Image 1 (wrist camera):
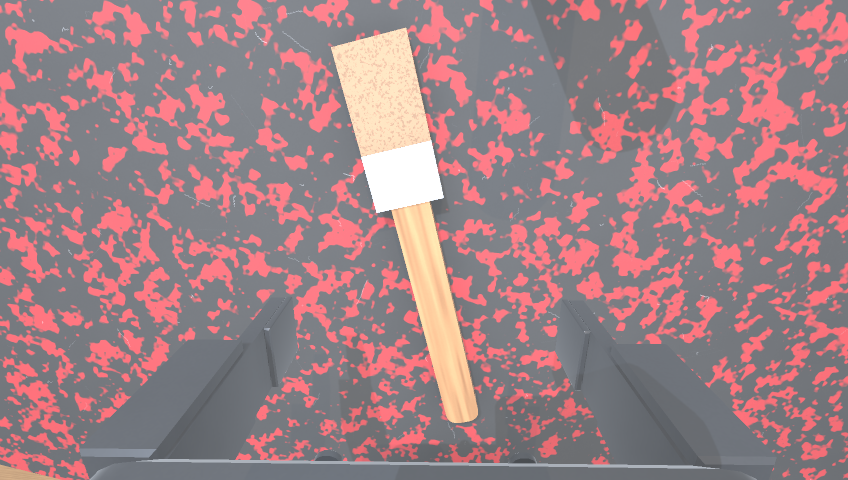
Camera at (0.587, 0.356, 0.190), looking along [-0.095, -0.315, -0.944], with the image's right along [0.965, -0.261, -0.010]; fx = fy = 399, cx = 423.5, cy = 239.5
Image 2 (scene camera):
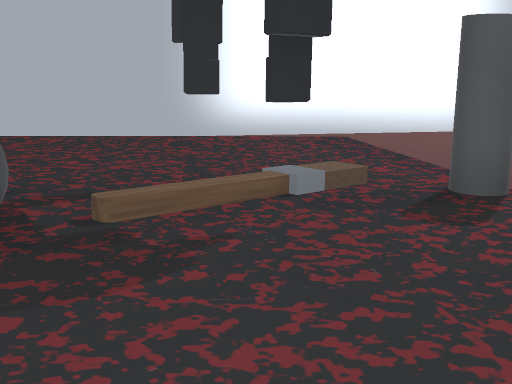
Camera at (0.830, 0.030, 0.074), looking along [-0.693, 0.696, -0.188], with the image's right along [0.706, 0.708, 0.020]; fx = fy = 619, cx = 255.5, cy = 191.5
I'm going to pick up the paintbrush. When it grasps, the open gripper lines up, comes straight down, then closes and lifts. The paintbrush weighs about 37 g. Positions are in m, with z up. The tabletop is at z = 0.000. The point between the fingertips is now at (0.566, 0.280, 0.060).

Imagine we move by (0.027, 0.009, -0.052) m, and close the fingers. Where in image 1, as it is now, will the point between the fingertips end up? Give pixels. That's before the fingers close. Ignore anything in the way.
(475, 239)

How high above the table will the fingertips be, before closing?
0.008 m

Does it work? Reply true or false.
true

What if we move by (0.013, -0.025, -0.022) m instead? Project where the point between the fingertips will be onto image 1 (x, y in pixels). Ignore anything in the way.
(469, 338)

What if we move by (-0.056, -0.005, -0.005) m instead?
(296, 359)

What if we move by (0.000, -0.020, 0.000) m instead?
(439, 368)
